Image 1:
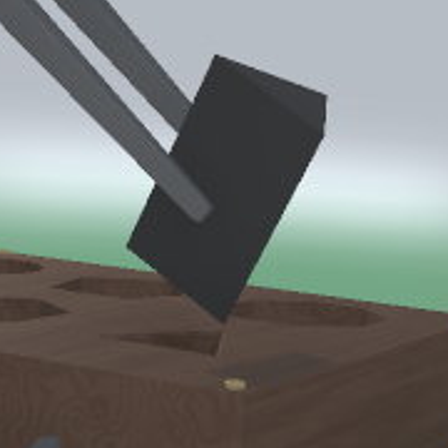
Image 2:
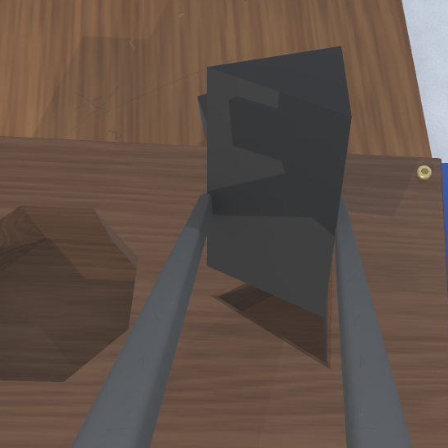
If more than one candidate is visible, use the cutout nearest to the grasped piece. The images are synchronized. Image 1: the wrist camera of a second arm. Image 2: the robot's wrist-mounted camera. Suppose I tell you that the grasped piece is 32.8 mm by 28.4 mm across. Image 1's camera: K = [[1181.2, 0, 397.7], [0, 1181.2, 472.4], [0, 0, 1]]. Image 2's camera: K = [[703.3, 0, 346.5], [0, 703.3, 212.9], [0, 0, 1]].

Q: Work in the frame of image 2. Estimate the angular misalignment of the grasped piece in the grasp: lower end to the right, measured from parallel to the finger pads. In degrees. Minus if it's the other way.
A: -4
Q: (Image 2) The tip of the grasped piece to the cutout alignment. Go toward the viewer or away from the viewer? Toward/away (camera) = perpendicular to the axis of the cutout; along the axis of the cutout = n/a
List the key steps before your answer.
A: Image 2: lower end at [283, 269], cutout at [291, 298]
Image 1: lower end at [195, 280], cutout at [180, 340]
Let g be the gap along the axis, d the offset away from image 2's camera, and s the offset to the right in image 2
s ≈ -2.3 mm
In image 2 it looks 7.1 mm out along the axis: 0.3 g + 0.95 d + 0.02 s = 7.1
In image 1 it looks 15.1 mm out along the axis: 0.98 g - 0.1 d - 0.15 s = 15.1
Solving: g = 15.3 mm, d = 2.7 mm
Answer: Toward
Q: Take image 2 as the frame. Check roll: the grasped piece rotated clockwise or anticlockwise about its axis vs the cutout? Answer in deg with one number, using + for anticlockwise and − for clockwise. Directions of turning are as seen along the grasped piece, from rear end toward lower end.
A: 1
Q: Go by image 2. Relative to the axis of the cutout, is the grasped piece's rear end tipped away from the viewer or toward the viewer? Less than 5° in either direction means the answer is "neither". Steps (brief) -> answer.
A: Lower end at [283, 269]
50 mm back along its center line: [299, 87]
If it were straight, that would be at [285, 178]
The difference has a component of 107.1 px away from the viewer
At about 4.39 px/mm, that's 107.1 / 4.39 = 24.4 mm
Its rear end leans asin(24.4 / 50) = 29° that way, so its lower end points toward the viewer
Answer: Away
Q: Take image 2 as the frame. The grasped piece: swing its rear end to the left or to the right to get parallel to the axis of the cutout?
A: Left
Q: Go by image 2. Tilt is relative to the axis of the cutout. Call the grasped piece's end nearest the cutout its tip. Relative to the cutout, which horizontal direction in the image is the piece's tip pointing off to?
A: Left
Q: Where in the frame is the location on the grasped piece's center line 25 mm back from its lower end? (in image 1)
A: [238, 196]
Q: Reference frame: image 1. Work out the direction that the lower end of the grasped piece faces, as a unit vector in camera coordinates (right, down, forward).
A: [-0.49, 0.74, 0.46]
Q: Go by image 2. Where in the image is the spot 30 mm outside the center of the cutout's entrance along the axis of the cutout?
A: [293, 259]
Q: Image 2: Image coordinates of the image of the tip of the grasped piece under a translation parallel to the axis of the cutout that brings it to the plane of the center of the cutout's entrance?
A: [283, 288]
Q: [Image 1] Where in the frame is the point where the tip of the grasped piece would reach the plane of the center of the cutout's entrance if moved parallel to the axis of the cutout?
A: [194, 340]
